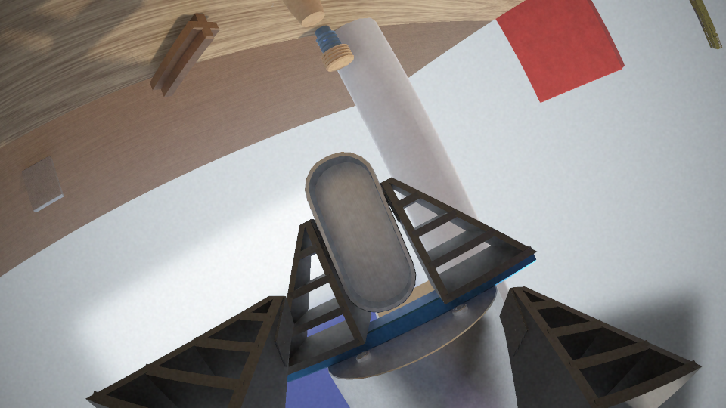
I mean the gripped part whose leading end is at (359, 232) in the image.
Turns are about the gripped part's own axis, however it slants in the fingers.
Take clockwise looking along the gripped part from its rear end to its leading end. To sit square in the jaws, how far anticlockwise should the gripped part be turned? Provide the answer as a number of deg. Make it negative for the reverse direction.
-4

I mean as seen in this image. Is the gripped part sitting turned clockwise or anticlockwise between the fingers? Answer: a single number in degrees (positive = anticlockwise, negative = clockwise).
-4

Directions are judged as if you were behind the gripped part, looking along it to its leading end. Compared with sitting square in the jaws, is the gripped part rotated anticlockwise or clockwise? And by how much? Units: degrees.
anticlockwise, 4°

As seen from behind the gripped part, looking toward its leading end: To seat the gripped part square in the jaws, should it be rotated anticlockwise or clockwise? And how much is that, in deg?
clockwise, 4°
